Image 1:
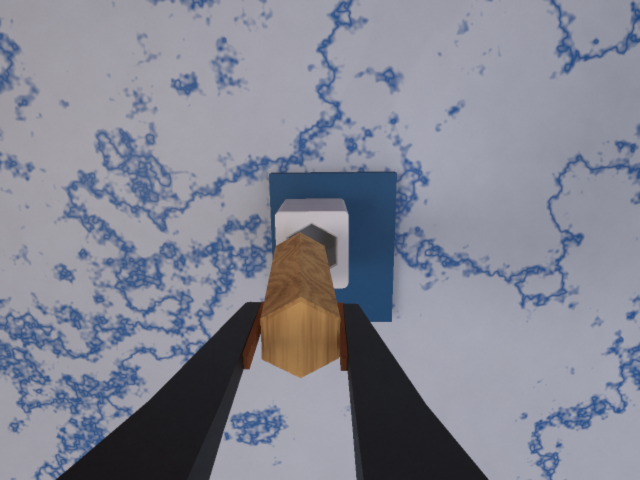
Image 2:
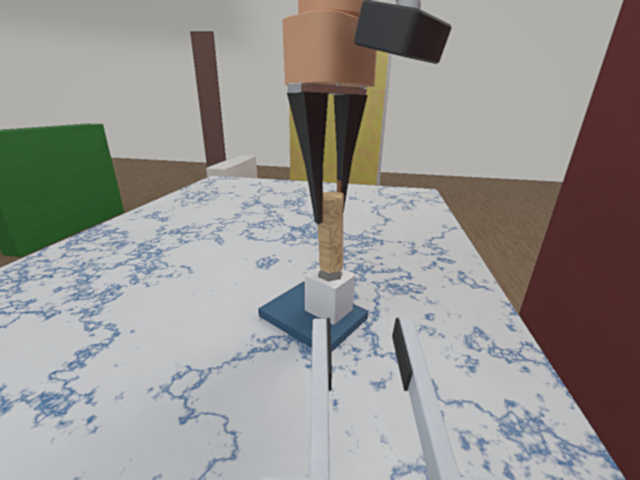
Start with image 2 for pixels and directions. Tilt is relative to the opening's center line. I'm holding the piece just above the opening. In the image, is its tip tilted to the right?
Yes
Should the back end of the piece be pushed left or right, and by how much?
Right, 3°
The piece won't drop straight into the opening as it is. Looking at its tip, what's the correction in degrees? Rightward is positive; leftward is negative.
-3°
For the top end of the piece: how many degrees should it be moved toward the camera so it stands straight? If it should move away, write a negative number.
-2°
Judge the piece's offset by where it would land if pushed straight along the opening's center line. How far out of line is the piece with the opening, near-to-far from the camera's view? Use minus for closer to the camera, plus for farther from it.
+6 mm
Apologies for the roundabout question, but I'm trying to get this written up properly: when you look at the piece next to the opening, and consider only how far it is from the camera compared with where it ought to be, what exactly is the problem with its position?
It's too far from the camera
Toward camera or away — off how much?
6 mm away from the camera.
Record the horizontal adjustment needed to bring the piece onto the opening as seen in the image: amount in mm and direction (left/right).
1 mm left
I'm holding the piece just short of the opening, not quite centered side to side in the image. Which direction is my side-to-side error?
Rightward.
